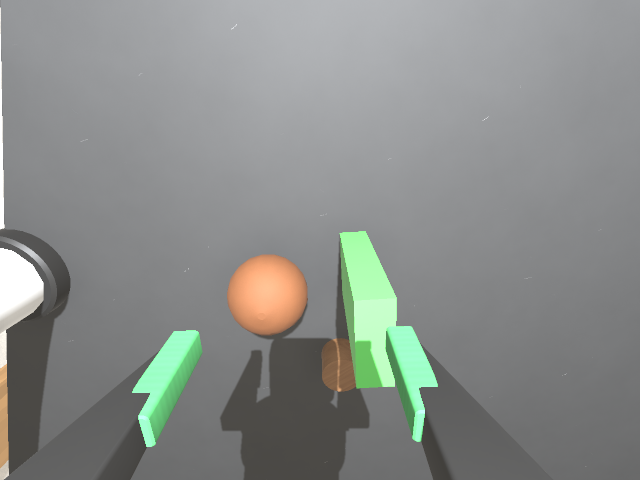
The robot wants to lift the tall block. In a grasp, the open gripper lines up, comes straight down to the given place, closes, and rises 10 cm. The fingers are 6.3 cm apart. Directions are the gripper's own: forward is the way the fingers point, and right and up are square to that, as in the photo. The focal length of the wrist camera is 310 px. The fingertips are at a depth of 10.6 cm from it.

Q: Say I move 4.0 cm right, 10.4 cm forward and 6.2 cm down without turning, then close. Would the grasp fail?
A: No.

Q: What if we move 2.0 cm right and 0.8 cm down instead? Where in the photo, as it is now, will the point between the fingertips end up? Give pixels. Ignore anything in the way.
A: (351, 357)

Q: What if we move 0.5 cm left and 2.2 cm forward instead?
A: (286, 306)

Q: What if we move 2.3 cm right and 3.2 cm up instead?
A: (364, 252)

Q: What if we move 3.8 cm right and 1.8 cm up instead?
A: (408, 290)

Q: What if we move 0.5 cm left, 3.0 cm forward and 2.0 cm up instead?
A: (284, 253)

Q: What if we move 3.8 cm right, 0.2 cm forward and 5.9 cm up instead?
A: (417, 159)

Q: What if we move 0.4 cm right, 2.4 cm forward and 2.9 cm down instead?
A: (310, 359)

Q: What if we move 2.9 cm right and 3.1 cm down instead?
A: (373, 407)
